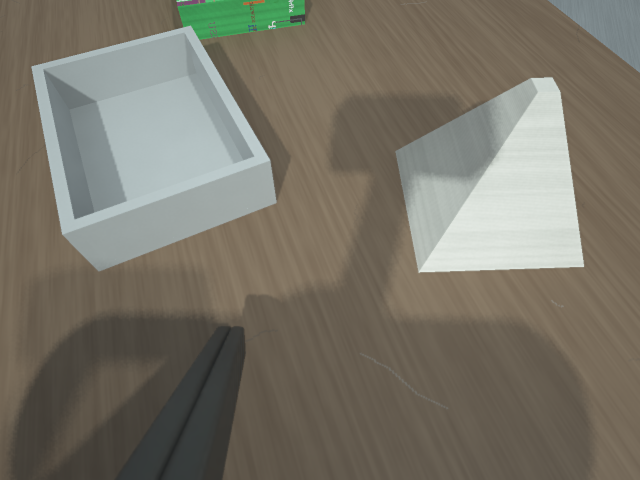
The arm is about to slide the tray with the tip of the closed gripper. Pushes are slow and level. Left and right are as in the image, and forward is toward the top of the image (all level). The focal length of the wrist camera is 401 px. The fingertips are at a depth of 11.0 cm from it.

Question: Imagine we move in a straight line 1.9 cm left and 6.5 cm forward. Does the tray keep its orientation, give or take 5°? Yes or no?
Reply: No

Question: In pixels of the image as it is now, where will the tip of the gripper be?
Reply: (201, 163)

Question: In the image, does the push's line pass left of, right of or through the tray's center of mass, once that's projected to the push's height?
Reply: Right of it

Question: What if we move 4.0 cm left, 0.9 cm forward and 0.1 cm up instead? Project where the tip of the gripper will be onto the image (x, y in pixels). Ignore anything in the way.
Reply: (96, 306)

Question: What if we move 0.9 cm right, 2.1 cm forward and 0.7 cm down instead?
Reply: (272, 279)
